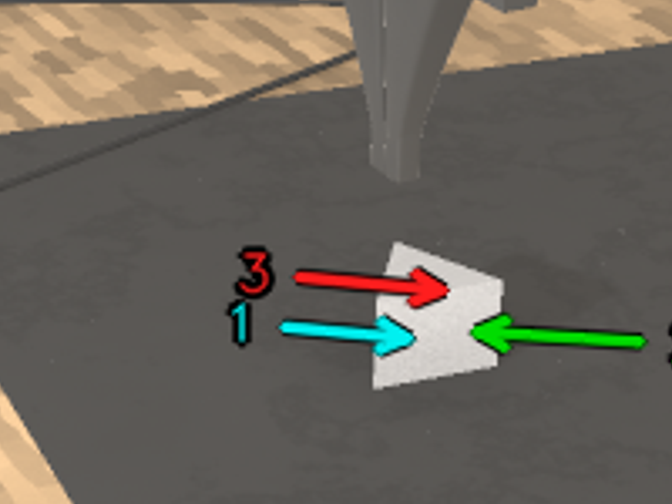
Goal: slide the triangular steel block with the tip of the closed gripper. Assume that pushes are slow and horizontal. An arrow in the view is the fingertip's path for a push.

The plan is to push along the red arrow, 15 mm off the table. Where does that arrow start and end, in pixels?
From (299, 277) to (441, 290)

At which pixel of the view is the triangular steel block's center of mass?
(422, 317)

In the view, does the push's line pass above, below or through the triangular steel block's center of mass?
Above it

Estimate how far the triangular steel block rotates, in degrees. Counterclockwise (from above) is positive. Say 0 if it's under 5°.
-48
